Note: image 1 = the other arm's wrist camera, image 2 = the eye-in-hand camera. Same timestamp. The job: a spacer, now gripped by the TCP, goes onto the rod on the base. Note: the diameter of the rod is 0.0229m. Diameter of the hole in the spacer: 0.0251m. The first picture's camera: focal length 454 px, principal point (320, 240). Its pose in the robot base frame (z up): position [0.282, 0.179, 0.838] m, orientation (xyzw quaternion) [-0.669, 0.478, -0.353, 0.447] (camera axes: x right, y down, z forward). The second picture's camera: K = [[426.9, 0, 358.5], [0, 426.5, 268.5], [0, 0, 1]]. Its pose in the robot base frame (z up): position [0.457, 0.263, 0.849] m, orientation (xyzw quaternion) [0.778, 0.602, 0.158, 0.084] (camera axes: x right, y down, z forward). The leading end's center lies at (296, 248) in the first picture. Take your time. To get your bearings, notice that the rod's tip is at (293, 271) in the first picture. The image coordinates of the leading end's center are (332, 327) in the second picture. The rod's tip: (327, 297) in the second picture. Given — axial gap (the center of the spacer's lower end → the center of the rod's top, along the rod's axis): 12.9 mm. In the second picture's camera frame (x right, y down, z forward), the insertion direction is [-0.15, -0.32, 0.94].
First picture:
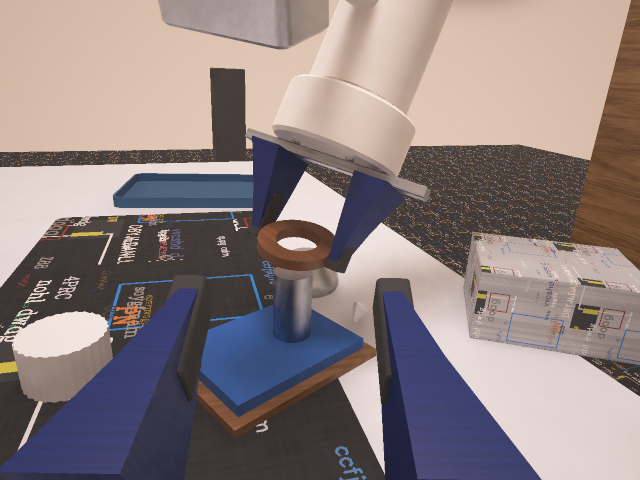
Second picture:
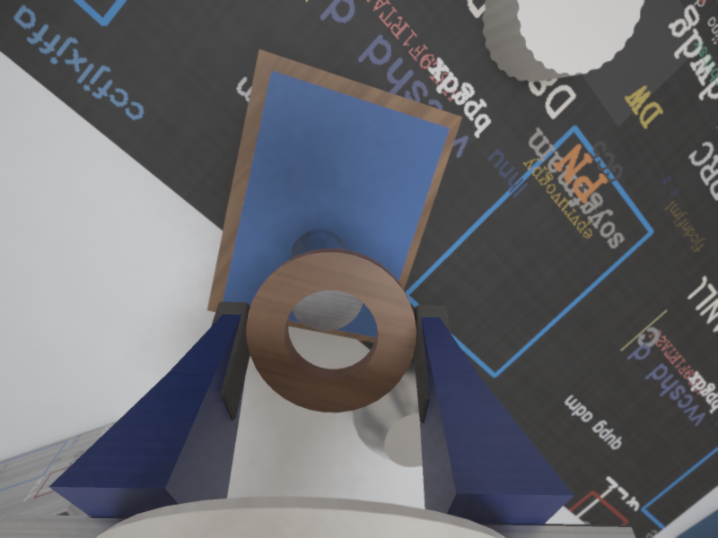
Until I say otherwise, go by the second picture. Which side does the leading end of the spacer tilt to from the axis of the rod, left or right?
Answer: Right
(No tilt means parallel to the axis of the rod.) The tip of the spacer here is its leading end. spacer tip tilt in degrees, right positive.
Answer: 8
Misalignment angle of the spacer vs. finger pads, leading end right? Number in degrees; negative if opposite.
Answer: 0
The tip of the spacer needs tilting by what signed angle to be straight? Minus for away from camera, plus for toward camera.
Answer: +8°
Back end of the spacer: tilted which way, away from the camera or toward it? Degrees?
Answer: Toward the camera, 8°
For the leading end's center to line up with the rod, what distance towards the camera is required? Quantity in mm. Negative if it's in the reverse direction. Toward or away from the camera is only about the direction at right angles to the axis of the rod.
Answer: 4.0
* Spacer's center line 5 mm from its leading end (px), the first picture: (297, 241)
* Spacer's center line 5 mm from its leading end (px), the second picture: (331, 334)
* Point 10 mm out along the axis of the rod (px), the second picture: (329, 310)
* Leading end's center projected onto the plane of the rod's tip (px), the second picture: (329, 308)
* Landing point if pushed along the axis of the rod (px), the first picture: (296, 268)
